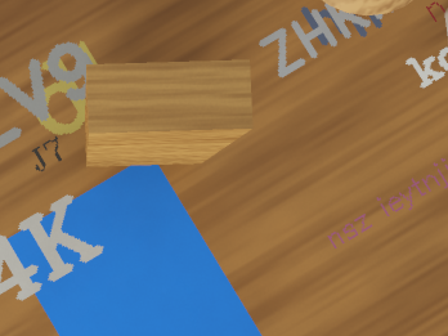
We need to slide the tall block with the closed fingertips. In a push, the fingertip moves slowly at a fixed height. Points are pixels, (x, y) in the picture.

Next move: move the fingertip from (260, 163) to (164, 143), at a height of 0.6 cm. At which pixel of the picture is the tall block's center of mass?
(153, 122)

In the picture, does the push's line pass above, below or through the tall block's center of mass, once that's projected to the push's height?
Through it

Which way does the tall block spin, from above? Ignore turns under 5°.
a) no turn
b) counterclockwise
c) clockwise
a
